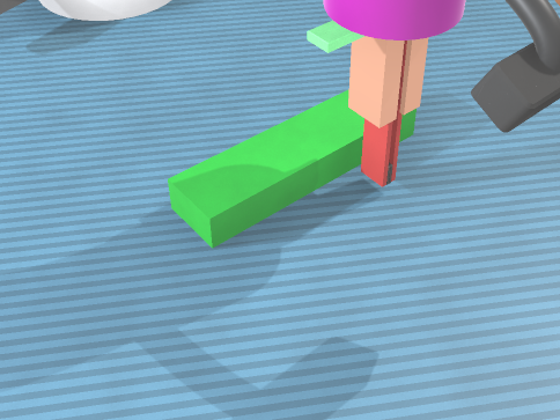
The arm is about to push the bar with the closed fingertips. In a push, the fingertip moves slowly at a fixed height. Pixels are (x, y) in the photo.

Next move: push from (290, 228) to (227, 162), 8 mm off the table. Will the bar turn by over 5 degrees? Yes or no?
Yes
